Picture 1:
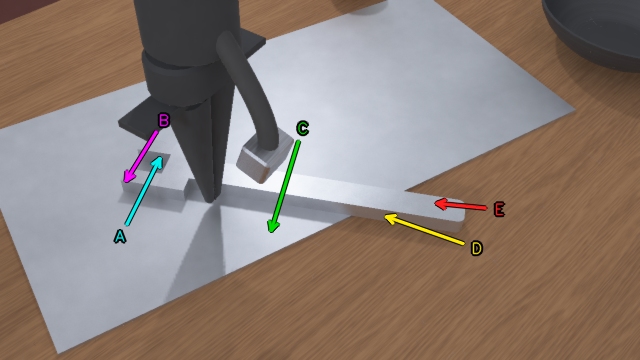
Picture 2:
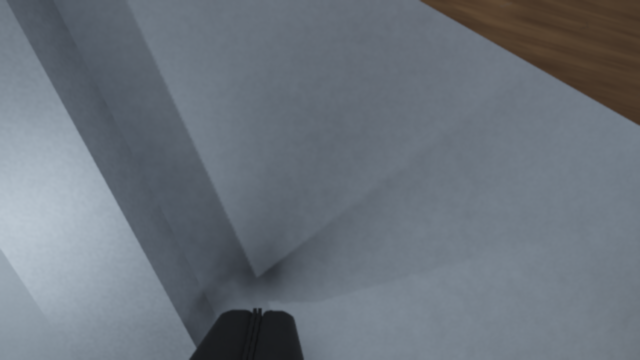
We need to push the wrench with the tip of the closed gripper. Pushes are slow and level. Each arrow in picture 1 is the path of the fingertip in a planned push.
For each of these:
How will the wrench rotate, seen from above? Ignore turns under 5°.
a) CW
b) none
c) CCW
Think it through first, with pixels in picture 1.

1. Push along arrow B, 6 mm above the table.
Center of mass: (278, 187)
Path: (156, 131) to (126, 180)
Looking along the push, its line passes 122 mm right of the center of mass.
Pushing on the right turns it counterclockwise.
Answer: c
